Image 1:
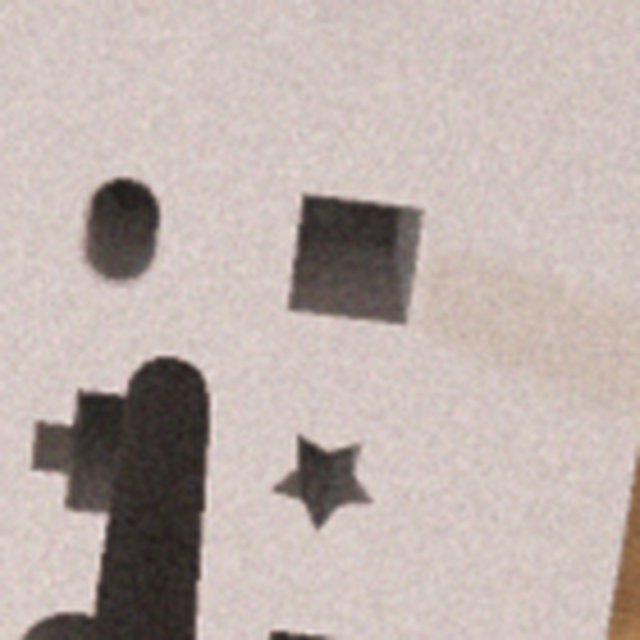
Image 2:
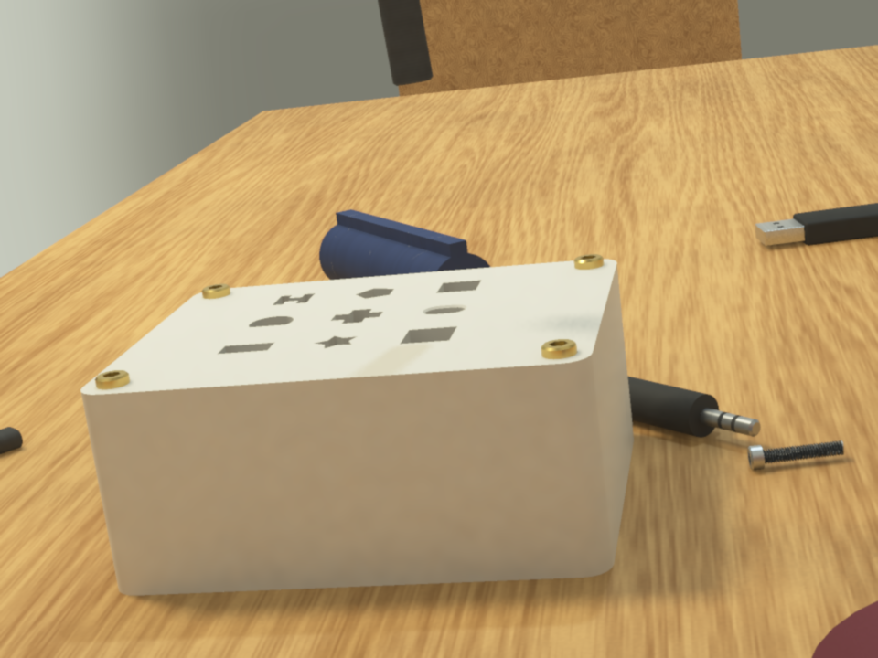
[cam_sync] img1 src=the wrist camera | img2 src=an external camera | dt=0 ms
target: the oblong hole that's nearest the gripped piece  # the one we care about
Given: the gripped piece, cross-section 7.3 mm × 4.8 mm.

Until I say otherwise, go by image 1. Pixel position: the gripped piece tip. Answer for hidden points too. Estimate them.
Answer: [168, 413]
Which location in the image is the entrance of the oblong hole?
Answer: [122, 231]
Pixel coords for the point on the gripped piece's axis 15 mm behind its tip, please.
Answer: [157, 514]
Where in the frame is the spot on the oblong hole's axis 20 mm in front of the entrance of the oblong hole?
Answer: [106, 303]
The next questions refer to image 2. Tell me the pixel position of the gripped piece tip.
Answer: [413, 82]
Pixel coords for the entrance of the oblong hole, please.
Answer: [444, 309]
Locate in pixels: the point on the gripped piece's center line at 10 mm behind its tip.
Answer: [403, 26]
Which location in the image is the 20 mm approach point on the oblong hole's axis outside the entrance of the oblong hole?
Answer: [431, 205]
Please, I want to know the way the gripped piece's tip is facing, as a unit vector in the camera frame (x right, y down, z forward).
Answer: [0.18, 0.95, 0.25]
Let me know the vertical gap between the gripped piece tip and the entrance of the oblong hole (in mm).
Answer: 44
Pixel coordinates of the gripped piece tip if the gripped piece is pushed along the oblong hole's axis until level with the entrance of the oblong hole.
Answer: [443, 316]
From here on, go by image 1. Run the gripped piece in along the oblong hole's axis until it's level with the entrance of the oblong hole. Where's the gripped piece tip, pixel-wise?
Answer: [189, 232]
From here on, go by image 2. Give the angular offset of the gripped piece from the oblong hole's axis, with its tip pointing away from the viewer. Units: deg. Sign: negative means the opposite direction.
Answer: -0.5
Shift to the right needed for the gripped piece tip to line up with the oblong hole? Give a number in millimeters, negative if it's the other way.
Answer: 0
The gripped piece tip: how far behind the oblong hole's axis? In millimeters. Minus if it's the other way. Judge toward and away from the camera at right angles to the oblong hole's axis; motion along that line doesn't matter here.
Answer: -5
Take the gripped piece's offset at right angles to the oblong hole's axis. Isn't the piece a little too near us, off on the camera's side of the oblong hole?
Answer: Yes
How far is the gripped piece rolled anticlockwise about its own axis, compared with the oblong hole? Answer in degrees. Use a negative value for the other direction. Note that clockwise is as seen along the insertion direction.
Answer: 7.2
